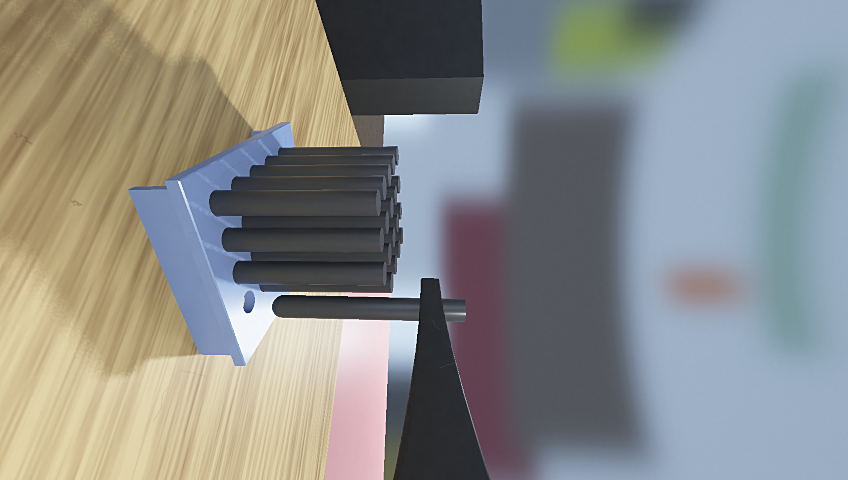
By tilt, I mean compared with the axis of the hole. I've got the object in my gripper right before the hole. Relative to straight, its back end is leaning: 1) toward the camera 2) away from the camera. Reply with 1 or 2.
2
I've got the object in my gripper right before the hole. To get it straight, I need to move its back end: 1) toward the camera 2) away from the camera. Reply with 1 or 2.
1
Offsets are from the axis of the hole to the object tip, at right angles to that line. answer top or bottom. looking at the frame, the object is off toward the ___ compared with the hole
bottom
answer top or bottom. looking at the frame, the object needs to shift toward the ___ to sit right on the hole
top
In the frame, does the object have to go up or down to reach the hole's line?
It has to go up in the frame.
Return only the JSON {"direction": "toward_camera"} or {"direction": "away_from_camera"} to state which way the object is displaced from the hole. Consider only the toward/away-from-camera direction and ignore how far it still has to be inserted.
{"direction": "toward_camera"}
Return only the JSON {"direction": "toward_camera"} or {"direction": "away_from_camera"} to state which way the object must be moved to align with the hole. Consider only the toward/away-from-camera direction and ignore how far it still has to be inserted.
{"direction": "away_from_camera"}
